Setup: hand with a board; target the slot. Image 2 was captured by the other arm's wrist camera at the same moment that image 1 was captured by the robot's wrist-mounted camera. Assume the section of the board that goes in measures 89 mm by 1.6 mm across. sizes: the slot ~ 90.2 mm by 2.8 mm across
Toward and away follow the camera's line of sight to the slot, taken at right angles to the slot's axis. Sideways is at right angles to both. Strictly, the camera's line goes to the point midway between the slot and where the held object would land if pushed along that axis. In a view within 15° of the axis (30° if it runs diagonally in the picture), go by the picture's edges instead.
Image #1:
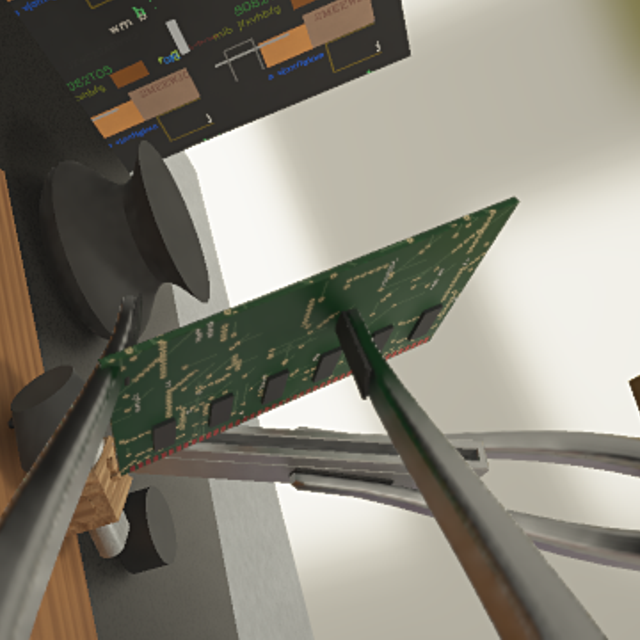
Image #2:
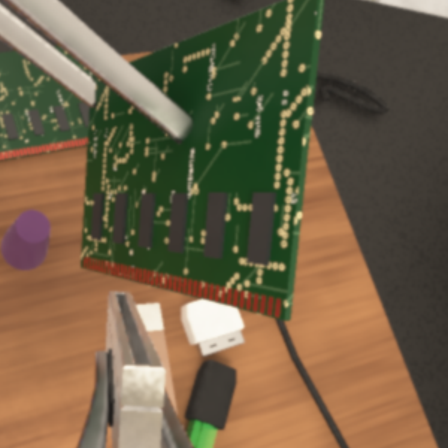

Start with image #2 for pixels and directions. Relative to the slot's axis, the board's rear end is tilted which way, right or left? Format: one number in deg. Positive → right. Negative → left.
0.5
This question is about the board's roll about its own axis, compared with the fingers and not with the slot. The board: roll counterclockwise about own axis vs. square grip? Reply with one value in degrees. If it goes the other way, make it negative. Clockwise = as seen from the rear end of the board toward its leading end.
27.3
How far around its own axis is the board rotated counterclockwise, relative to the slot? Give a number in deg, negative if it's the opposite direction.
27.3
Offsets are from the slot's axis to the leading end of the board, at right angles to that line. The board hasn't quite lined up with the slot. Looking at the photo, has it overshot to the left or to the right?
It has overshot to the right.
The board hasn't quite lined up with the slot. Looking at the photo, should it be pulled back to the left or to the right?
It should be pulled back to the left.
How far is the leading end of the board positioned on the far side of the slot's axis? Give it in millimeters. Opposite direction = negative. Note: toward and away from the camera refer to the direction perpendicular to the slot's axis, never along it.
5.1
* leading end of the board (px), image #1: x=283, y=402
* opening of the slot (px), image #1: x=297, y=442
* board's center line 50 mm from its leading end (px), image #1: x=316, y=302
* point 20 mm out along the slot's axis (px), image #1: x=310, y=414
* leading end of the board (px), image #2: x=157, y=287
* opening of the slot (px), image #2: x=128, y=317
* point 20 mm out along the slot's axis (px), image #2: x=132, y=238
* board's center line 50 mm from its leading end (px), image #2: x=172, y=88
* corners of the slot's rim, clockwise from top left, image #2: x=115, y=292, x=124, y=293, x=150, y=362, x=134, y=361
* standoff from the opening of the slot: 7.5 mm
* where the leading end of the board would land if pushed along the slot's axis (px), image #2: x=155, y=315
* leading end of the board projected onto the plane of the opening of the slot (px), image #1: x=279, y=413
